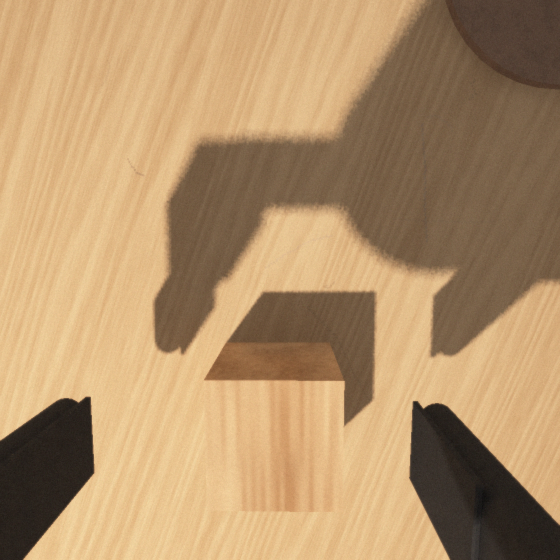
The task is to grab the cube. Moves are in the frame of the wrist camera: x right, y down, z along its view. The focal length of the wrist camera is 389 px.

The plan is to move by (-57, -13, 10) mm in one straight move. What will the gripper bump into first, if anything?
The cube

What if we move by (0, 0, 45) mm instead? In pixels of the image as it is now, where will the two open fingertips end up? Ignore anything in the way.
(147, 390) and (372, 393)

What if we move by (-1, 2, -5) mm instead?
(80, 448) and (413, 454)

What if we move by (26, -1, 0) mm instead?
(182, 431) and (501, 436)
